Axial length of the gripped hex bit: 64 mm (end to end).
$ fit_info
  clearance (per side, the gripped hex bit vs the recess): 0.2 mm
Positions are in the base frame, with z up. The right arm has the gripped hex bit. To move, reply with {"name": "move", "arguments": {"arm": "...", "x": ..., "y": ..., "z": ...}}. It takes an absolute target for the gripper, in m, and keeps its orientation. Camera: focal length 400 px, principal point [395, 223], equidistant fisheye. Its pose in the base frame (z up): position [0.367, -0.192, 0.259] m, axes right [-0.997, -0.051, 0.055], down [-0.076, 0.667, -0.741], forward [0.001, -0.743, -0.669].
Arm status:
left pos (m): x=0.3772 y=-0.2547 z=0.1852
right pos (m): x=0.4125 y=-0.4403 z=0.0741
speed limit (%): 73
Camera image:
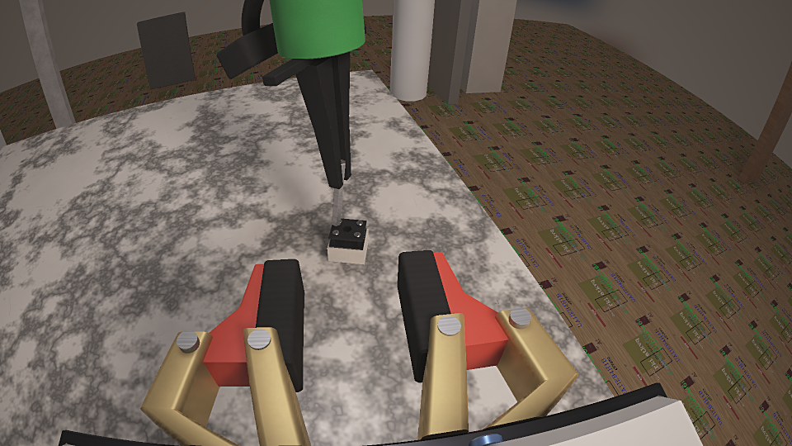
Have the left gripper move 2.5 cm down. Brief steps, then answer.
Now at x=0.3772 y=-0.2547 z=0.1852
Move by x=0.0000 y=0.0000 z=-0.0250
x: 0.3772 + 0.0000 = 0.3772
y: -0.2547 + 0.0000 = -0.2547
z: 0.1852 - 0.0250 = 0.1602
Final answer: {"name": "move", "arguments": {"arm": "left", "x": 0.3772, "y": -0.2547, "z": 0.1602}}

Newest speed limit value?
73%
